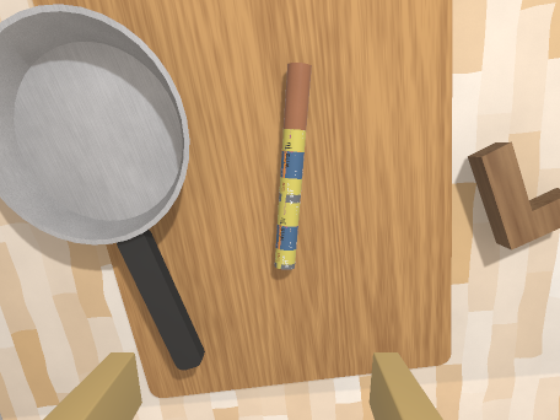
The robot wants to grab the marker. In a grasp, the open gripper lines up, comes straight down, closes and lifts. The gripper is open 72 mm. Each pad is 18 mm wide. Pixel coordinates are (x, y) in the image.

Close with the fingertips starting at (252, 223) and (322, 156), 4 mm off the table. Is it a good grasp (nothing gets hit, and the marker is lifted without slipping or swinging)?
Yes
